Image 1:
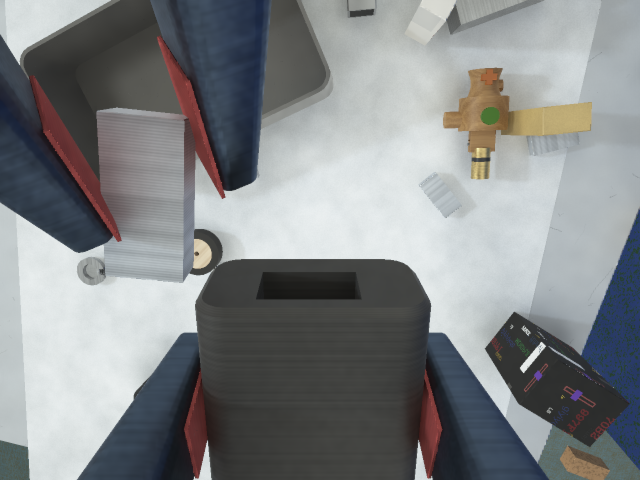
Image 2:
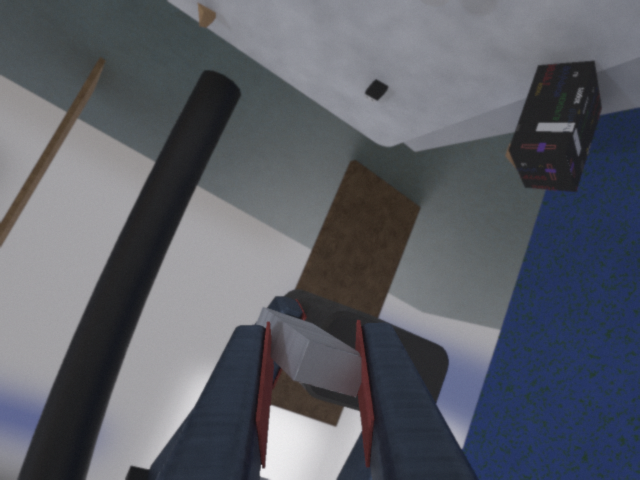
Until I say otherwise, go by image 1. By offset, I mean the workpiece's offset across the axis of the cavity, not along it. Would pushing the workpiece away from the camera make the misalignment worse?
Yes

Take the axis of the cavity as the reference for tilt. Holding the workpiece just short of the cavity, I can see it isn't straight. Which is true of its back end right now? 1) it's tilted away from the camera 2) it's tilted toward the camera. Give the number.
2

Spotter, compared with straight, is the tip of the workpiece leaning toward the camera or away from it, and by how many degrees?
Away from the camera, 2°

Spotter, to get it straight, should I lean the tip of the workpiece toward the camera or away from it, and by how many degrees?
Toward the camera, 2°

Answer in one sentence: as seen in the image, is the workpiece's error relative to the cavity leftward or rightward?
Its error is leftward.

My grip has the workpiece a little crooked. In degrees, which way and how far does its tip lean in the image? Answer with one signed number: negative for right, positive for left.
6°

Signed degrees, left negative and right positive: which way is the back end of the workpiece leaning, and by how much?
+6°

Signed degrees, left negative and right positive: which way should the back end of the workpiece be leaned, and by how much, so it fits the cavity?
-6°

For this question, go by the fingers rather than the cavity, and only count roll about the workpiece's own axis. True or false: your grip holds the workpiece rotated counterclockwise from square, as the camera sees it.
False
